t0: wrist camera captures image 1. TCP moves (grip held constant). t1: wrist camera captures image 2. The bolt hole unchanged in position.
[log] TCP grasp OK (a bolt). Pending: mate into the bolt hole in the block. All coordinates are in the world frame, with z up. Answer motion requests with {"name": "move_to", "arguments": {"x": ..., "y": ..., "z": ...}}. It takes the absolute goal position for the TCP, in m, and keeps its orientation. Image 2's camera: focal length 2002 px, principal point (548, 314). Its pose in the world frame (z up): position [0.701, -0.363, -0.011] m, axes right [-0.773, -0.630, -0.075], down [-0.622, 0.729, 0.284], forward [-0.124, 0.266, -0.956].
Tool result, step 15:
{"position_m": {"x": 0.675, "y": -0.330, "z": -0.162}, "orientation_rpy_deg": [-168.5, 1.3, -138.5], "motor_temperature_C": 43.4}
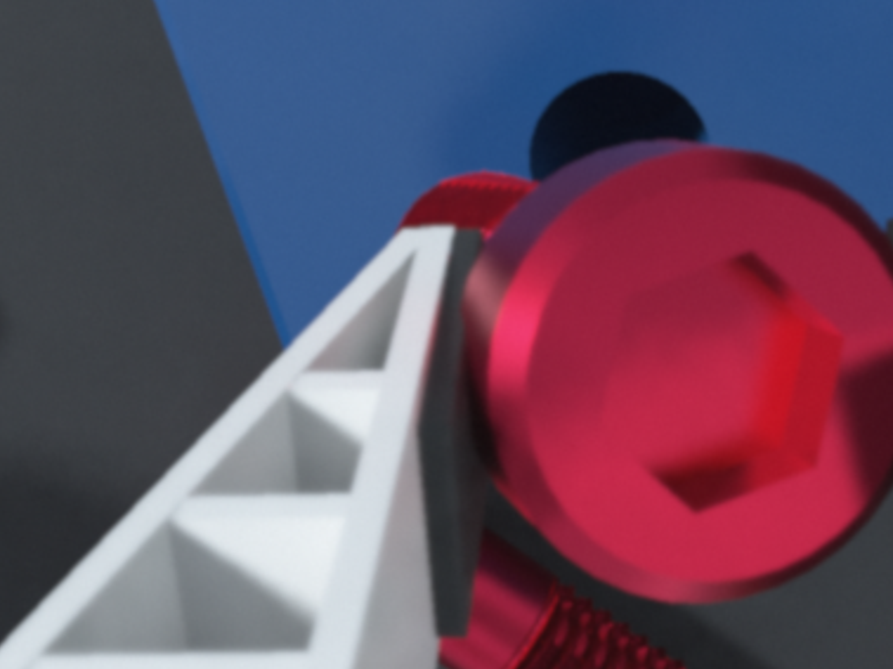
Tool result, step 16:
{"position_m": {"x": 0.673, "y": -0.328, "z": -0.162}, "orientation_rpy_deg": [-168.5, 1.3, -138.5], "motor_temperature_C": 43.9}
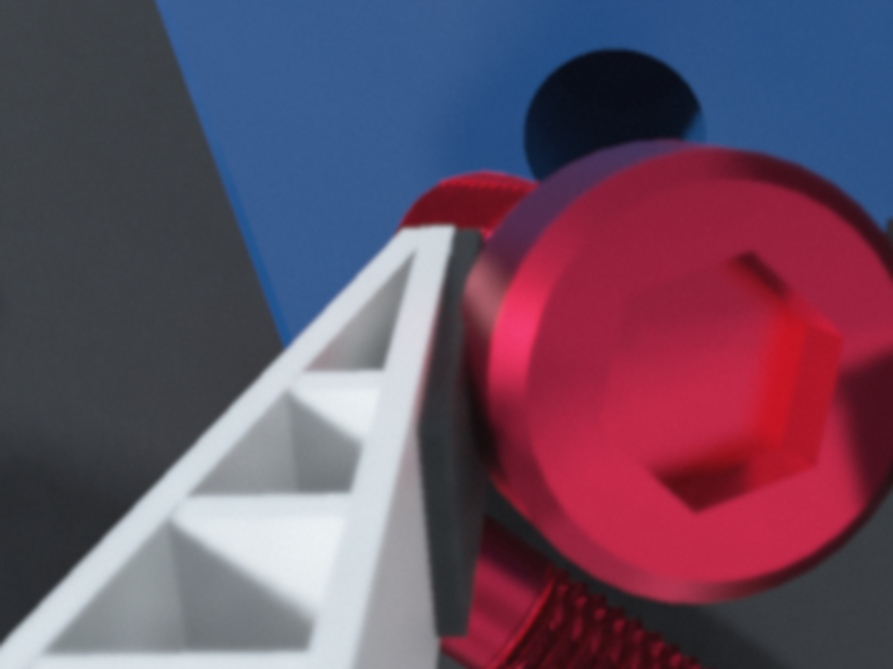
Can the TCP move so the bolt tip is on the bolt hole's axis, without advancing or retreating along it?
{"name": "move_to", "arguments": {"x": 0.668, "y": -0.344, "z": -0.162}}
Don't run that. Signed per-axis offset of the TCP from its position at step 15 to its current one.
{"x": -0.002, "y": 0.002, "z": 0.000}
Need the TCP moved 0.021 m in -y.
{"name": "move_to", "arguments": {"x": 0.673, "y": -0.349, "z": -0.162}}
